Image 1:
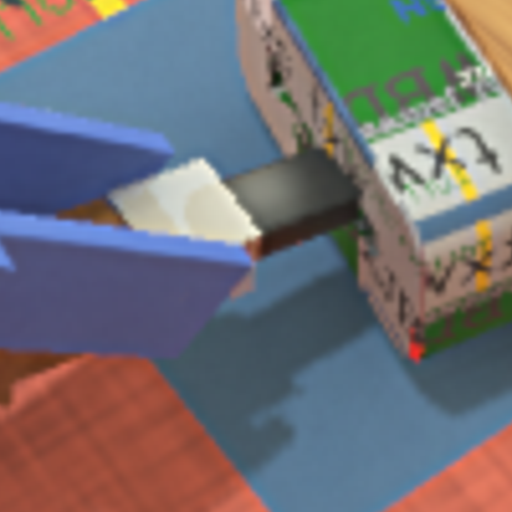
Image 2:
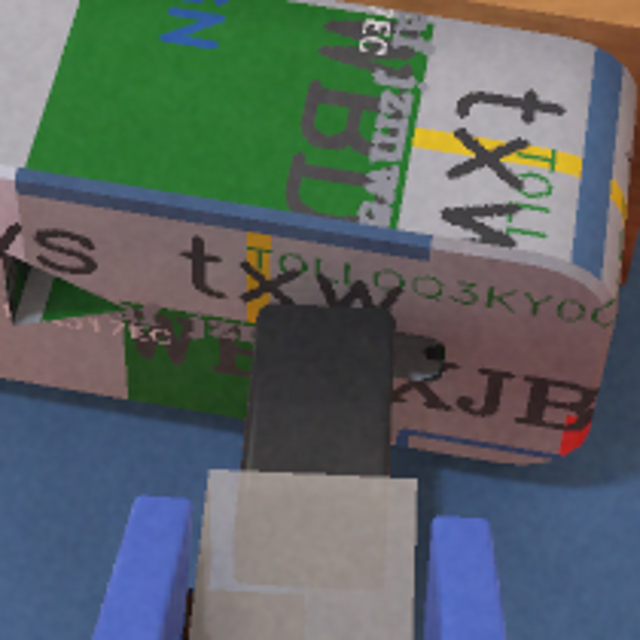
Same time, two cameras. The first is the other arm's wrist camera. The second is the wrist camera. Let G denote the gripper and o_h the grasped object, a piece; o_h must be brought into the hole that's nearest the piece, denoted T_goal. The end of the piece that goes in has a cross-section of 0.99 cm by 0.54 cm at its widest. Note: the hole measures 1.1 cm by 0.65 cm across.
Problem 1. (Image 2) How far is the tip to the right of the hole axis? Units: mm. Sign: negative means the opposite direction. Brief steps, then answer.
Tip at [326, 330], hole at [369, 350]
Gap along the axis ≈ 1.0 mm
Pushed straight in, it lands at [328, 317]
Its miss has a component of 46.3 px to the left
Scale that way ≈ 13.74 px/mm
Offset = 46.3 / 13.74 = 3.4 mm
=> -3.4
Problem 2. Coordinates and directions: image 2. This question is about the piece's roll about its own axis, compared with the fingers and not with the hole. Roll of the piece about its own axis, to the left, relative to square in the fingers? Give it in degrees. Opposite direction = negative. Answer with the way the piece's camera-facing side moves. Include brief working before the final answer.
Across its tip, its midline runs from [261, 327] to [391, 333]
Square in the fingers, that would run from [261, 325] to [391, 334]
So it's rolled about 2° to the left
=> 2
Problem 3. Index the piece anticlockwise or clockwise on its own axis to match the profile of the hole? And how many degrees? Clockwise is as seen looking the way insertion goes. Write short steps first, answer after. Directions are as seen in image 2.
Across its tip, its midline runs from [261, 327] to [391, 333]
Matched to the hole, that would run from [261, 325] to [391, 334]
So it's rolled about 2° anticlockwise
=> Clockwise, 2°
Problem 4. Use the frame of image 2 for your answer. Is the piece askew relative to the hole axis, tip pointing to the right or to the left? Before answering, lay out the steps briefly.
Tip at [326, 330]
20 mm back along its center line: [308, 575]
If it were straight, that would be at [272, 599]
The difference has a component of 31.3 px to the right
At about 15.4 px/mm, that's 31.3 / 15.4 = 2.0 mm
Its back end leans asin(2.0 / 20) = 6° that way, so its tip points to the left
=> Left
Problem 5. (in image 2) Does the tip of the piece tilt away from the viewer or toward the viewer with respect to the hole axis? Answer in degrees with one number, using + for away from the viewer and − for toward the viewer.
11
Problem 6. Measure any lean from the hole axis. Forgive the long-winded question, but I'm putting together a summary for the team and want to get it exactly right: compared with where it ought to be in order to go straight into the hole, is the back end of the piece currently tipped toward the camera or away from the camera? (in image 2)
Toward
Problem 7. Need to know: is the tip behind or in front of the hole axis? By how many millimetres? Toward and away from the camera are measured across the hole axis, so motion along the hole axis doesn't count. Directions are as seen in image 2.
In front, 3.4 mm
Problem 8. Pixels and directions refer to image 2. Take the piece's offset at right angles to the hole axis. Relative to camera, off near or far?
Near
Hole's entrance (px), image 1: [357, 215]
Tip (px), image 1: [339, 182]
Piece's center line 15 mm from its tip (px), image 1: [235, 221]
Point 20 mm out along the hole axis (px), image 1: [209, 273]
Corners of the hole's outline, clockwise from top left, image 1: [338, 168], [377, 233], [376, 263], [338, 199]
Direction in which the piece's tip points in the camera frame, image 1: [0.81, -0.28, 0.52]
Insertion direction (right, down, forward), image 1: [0.89, -0.32, 0.33]
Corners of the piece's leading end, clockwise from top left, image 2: [261, 302], [392, 308], [390, 356], [261, 350]
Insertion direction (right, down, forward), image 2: [0.15, -0.70, 0.70]
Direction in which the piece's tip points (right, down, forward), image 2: [0.03, -0.58, 0.82]
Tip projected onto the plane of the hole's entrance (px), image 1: [347, 179]
